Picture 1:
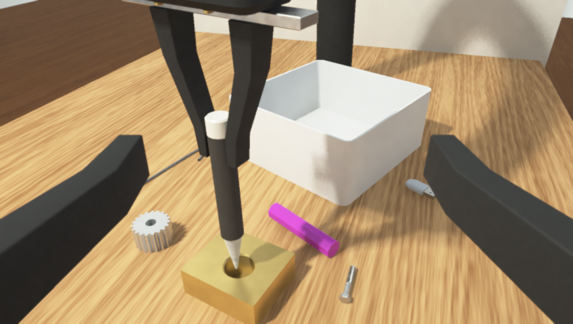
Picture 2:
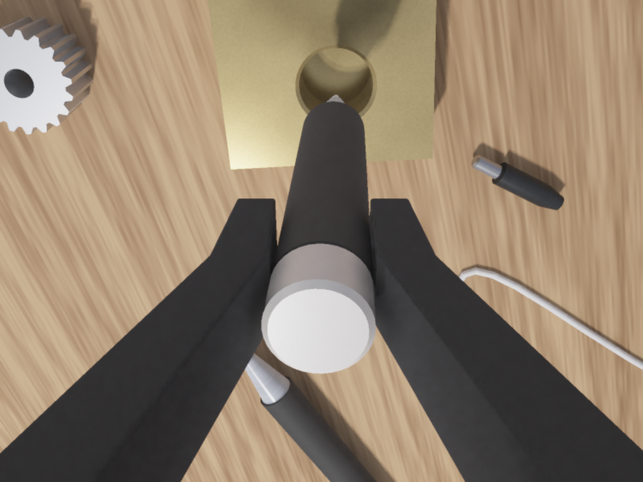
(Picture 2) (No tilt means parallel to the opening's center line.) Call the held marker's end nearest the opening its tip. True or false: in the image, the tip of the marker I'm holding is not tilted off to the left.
True
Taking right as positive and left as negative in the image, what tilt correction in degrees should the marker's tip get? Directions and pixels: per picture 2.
-1.6°
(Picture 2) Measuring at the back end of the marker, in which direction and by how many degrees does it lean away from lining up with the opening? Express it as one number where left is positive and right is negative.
+1.6°
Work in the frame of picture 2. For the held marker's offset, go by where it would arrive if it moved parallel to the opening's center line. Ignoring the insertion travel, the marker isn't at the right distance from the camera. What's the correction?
Bring it closer to the camera.
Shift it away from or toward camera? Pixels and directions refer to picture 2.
Toward
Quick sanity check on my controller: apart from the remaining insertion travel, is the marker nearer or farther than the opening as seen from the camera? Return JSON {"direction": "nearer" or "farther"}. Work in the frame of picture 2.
{"direction": "farther"}
